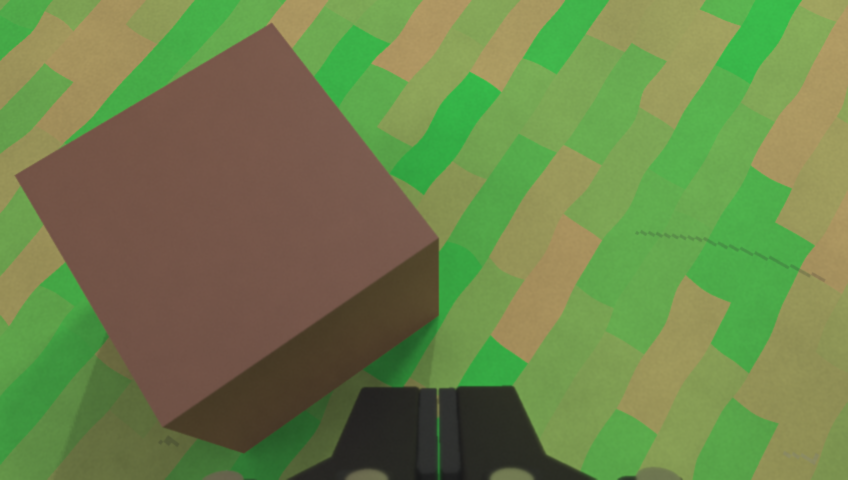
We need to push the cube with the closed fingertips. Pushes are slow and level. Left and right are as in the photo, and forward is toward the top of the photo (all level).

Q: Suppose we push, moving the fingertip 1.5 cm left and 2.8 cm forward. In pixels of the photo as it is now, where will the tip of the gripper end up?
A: [343, 256]

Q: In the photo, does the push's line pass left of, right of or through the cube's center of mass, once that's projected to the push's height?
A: Right of it

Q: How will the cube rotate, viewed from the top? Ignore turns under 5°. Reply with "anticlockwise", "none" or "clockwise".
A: anticlockwise

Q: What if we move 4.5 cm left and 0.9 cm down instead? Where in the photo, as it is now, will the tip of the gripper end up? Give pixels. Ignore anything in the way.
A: [150, 447]

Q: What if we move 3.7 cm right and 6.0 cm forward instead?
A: [656, 73]

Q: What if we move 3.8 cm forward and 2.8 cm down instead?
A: [437, 251]

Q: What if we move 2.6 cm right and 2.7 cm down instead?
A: [589, 456]
